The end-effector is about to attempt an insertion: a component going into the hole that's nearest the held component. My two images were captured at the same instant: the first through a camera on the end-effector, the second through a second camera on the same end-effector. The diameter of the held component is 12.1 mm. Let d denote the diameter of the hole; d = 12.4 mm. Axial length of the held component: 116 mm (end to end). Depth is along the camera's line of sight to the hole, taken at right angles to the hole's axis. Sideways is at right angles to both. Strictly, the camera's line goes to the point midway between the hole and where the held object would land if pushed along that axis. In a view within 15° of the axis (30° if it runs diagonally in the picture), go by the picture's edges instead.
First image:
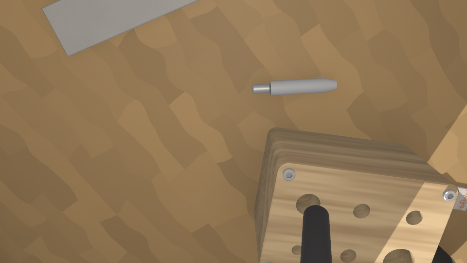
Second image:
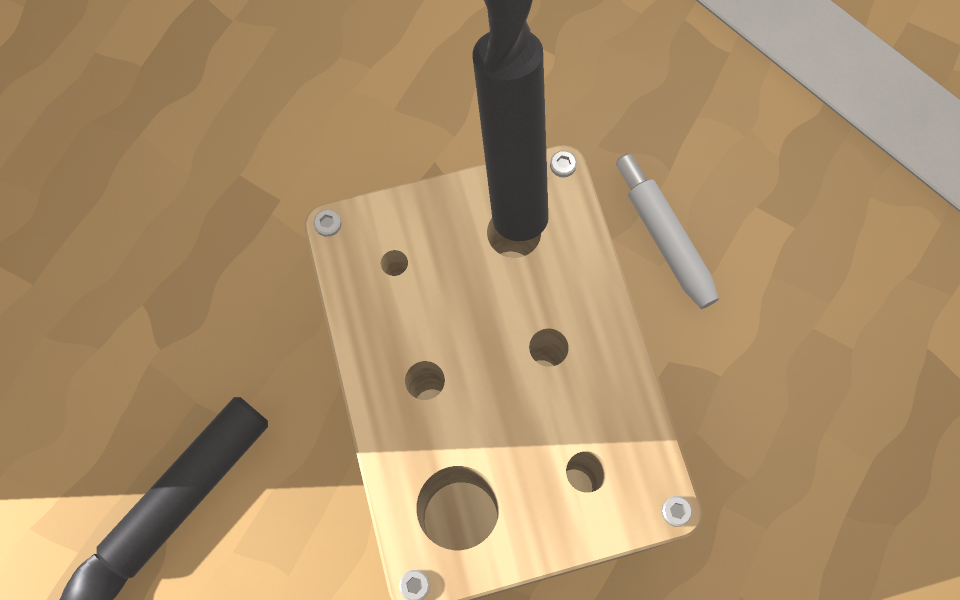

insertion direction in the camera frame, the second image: [0.00, 0.30, 0.95]
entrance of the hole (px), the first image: [308, 204]
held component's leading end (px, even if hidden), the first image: [316, 215]
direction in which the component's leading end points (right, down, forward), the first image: [0.22, -0.31, 0.93]
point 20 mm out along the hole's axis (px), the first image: [316, 227]
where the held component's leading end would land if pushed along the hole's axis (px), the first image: [311, 203]
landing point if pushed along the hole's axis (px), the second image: [519, 238]
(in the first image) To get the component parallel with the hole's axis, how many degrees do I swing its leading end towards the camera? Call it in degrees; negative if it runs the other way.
+5.4
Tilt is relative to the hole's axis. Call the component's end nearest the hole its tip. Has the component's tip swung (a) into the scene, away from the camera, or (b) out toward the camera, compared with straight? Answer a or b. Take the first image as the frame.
a
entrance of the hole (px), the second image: [514, 232]
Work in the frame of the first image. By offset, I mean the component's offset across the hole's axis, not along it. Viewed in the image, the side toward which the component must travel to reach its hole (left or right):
Left
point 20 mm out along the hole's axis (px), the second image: [516, 197]
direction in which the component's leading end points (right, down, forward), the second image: [0.08, 0.49, 0.87]
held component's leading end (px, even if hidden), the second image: [520, 220]
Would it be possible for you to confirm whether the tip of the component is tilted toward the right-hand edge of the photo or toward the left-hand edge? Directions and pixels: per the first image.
It is tilted toward the right-hand edge.
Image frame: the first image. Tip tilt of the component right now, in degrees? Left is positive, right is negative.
-11.3°
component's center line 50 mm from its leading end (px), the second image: [508, 57]
